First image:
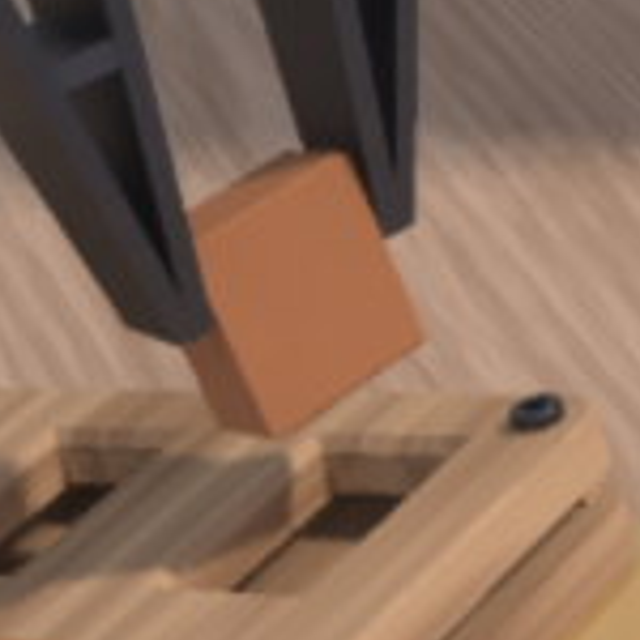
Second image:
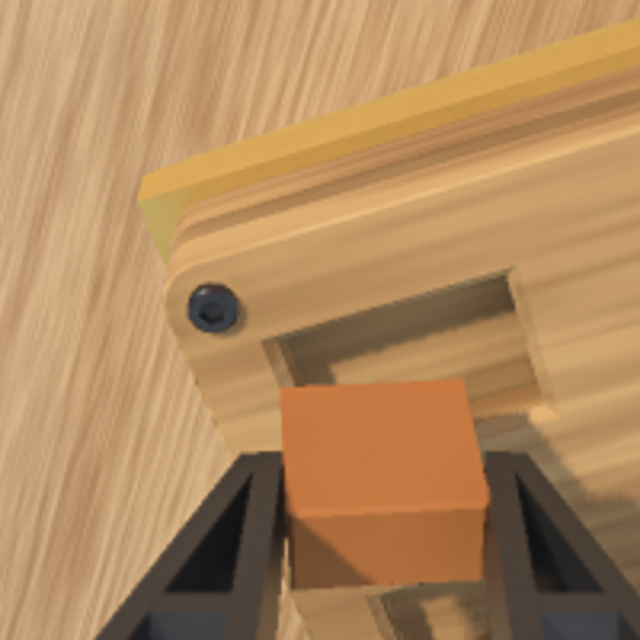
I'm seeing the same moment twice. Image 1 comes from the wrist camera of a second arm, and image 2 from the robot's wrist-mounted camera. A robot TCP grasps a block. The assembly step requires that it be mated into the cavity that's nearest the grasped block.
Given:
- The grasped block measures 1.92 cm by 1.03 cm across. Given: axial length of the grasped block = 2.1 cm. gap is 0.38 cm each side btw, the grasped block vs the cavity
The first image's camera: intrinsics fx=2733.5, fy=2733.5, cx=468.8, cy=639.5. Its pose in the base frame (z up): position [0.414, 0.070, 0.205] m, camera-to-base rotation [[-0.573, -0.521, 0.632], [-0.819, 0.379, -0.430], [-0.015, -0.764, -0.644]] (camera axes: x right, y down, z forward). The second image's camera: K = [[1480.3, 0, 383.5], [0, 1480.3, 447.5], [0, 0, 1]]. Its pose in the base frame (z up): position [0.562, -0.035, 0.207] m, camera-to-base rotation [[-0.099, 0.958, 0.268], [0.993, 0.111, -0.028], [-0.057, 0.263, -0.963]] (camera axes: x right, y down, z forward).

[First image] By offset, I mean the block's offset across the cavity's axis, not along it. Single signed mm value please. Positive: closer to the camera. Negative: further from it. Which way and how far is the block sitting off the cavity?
-0.7
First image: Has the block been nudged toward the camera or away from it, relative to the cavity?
Away from it
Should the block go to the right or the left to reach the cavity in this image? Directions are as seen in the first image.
The left
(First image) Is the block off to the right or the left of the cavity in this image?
The right
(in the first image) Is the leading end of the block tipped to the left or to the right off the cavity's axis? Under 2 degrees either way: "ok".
right
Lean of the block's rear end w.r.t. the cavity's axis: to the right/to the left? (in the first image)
left
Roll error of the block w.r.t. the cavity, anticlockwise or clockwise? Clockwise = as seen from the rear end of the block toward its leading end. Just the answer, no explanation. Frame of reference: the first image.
clockwise
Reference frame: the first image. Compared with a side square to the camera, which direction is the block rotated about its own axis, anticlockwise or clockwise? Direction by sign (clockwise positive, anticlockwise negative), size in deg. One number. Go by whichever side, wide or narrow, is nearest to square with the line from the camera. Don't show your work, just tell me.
-27
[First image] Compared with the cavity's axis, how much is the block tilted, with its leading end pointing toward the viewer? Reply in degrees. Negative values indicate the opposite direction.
3
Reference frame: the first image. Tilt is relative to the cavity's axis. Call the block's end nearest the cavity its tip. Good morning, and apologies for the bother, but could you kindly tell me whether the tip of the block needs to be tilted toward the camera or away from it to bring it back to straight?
Away
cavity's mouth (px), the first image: [309, 510]
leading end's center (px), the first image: [325, 388]
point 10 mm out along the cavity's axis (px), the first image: [275, 421]
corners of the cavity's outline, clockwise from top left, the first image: [160, 578], [318, 439], [454, 443], [299, 588]
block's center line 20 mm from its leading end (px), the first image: [240, 203]
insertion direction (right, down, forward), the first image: [0.29, 0.83, 0.47]
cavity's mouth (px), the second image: [413, 380]
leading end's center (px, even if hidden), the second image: [371, 419]
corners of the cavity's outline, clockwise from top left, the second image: [276, 347], [507, 280], [545, 411], [327, 472]
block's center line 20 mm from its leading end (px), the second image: [388, 544]
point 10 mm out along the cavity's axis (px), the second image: [419, 427]
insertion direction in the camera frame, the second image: [-0.04, -0.56, 0.83]
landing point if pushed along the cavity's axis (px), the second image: [367, 366]
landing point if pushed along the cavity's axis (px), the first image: [361, 487]
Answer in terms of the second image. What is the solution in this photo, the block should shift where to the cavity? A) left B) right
B
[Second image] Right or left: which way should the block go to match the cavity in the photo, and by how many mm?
Right, 5.1 mm
